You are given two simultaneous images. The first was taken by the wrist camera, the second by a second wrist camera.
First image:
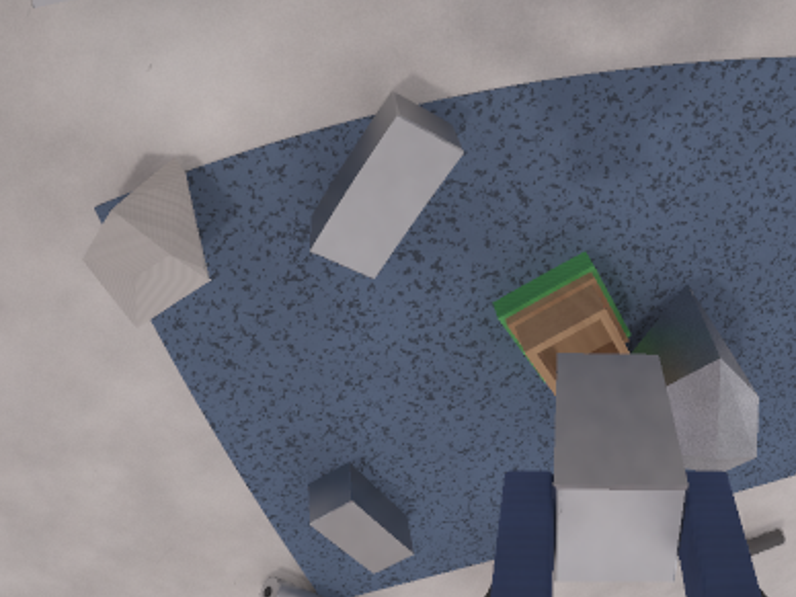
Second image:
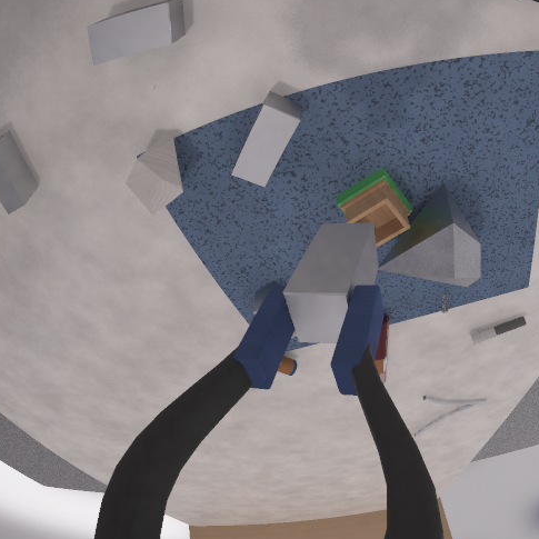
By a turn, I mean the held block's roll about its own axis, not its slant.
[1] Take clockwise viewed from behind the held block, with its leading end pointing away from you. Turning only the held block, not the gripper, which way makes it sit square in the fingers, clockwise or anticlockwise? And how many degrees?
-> 0.6° anticlockwise
